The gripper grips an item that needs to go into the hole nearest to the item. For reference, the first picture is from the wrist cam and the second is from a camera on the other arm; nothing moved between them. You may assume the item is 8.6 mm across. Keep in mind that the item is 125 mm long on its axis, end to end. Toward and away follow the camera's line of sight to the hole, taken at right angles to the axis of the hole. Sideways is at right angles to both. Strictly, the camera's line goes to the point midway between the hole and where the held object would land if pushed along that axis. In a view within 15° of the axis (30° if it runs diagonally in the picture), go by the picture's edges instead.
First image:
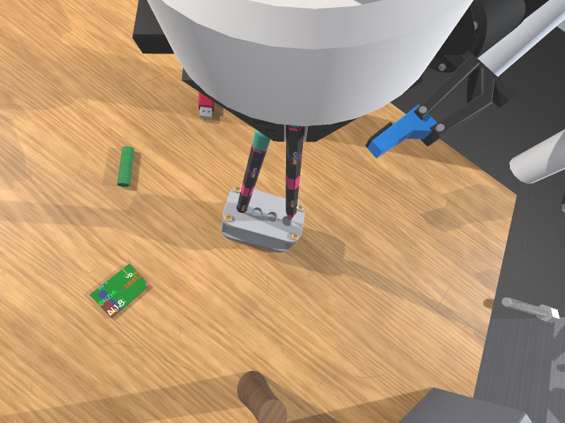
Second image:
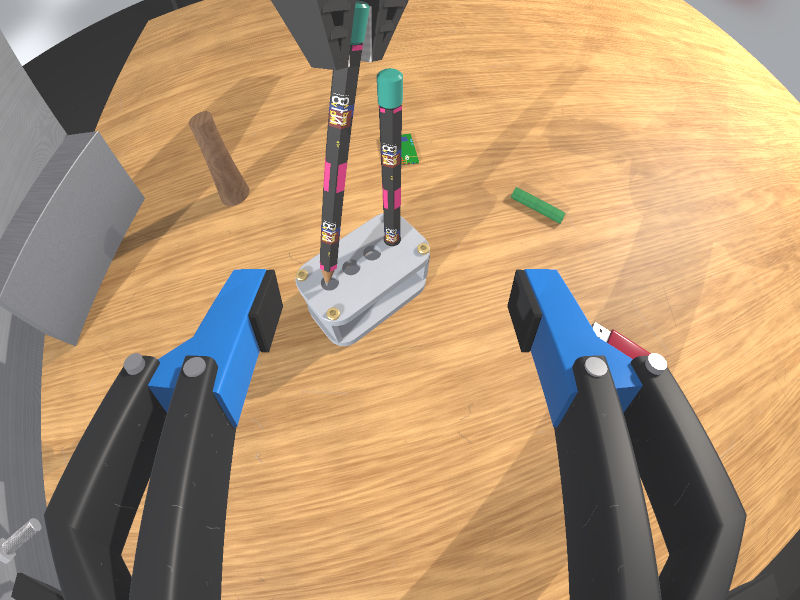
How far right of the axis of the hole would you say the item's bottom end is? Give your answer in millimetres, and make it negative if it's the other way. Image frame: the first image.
2

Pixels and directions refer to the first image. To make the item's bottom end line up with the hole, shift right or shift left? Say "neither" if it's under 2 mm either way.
left

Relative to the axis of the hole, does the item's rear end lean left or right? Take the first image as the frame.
left

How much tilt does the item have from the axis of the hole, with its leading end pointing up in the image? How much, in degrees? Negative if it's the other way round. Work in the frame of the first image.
-1
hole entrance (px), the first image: (287,220)
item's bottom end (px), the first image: (290,219)
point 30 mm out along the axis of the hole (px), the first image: (298,206)
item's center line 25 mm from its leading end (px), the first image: (291,206)
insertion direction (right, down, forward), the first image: [-0.25, 0.39, 0.89]
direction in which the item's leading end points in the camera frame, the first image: [0.01, 0.41, 0.91]
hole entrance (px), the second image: (329,282)
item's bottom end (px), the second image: (327,285)
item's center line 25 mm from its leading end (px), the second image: (329,248)
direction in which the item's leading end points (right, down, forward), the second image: [-0.17, 0.59, 0.79]
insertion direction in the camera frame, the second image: [0.00, 0.43, 0.90]
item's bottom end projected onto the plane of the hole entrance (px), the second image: (327,286)
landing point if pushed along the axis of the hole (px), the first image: (290,220)

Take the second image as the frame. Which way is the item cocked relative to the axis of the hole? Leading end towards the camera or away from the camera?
towards
